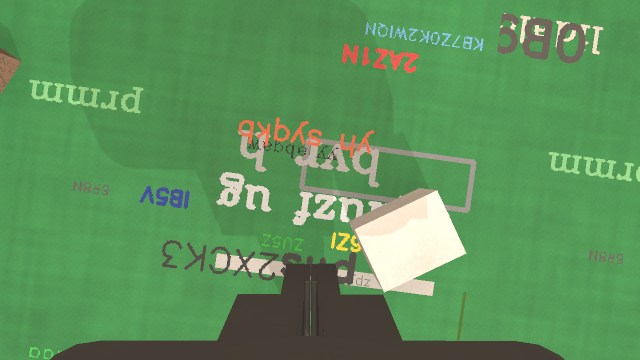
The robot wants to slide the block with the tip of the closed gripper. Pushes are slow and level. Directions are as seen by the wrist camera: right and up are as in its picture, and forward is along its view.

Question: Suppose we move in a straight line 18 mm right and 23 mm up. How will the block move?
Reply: It slides, and turns clockwise by about 25° (seen from above).
